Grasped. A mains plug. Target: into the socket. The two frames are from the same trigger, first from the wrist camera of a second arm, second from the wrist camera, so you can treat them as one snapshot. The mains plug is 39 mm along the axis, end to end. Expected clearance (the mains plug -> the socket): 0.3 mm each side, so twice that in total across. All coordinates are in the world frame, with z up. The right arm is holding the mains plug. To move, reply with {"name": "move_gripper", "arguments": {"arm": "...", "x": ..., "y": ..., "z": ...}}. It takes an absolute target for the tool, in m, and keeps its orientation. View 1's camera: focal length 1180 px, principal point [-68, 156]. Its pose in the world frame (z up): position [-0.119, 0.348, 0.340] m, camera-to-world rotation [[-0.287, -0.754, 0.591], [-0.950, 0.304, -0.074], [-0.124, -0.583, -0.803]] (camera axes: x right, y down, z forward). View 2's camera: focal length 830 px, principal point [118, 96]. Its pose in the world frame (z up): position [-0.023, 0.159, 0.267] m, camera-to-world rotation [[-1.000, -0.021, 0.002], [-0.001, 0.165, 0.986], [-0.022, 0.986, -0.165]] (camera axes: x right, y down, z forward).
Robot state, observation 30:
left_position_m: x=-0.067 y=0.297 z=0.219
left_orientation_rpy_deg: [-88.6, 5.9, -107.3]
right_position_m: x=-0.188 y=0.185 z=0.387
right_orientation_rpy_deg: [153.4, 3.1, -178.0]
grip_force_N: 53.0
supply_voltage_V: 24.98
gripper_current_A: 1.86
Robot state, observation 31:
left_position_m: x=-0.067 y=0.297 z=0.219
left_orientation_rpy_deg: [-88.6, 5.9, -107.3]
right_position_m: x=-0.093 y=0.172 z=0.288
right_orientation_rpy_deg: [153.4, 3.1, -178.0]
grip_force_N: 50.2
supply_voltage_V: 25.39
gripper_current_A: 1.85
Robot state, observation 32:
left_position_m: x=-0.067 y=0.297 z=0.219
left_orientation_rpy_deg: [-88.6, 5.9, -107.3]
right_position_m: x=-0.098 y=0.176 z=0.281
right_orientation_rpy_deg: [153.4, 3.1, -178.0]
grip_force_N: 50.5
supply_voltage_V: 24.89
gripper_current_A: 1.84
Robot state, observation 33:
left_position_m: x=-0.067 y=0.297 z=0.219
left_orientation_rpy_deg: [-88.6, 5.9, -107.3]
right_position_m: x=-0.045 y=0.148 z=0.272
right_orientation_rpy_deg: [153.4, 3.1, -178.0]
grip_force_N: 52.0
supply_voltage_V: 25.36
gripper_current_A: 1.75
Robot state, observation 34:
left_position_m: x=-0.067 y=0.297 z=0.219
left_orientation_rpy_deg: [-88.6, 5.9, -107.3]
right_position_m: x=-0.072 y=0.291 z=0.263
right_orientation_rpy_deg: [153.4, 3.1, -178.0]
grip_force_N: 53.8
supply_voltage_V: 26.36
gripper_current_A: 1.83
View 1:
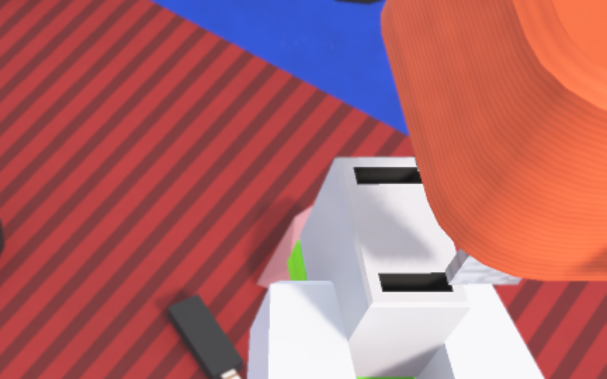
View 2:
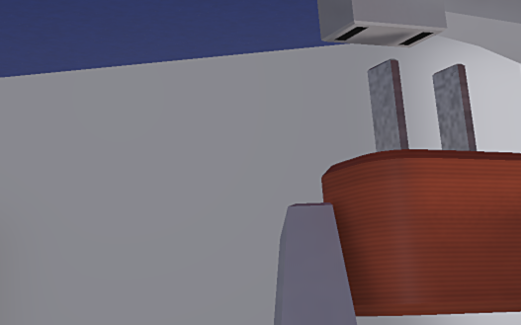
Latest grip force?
53.8 N

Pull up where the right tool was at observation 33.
x=-0.045 y=0.148 z=0.272

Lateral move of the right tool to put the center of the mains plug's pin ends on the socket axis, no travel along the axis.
{"name": "move_gripper", "arguments": {"arm": "right", "x": -0.068, "y": 0.293, "z": 0.263}}
